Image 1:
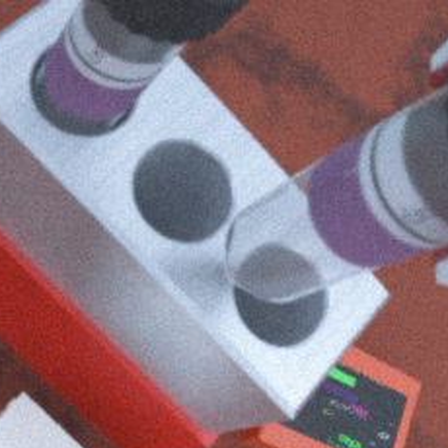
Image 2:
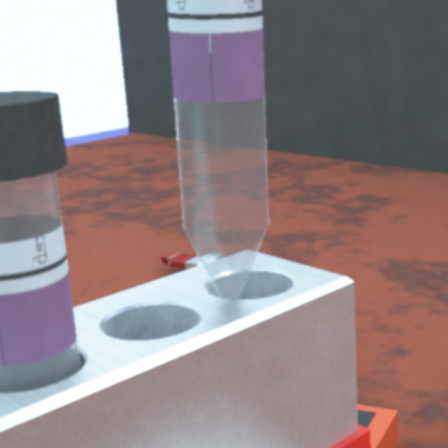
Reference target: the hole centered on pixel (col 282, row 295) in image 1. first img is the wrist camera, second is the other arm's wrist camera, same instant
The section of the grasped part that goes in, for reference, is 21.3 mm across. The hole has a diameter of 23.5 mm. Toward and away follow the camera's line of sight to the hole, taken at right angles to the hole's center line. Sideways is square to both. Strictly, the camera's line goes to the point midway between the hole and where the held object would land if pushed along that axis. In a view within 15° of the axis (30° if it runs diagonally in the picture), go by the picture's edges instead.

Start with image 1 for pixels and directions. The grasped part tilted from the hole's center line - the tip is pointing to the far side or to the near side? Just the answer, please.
Far side
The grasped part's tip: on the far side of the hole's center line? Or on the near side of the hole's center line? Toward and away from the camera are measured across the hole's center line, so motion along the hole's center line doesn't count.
Near side
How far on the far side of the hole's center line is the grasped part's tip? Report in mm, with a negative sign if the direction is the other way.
-9
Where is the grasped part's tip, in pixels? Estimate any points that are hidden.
[234, 271]
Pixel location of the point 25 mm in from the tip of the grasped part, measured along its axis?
[288, 243]
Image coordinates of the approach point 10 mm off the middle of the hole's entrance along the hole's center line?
[305, 285]
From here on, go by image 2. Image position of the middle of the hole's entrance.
[250, 282]
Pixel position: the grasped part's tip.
[229, 295]
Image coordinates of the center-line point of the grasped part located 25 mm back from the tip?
[225, 202]
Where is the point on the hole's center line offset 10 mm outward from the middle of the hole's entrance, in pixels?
[247, 247]
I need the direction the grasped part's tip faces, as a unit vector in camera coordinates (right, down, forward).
[0.01, 0.95, 0.32]
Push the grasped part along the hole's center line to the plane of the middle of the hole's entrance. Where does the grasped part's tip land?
[230, 300]
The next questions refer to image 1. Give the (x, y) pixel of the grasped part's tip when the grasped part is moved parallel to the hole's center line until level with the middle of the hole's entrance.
[232, 272]
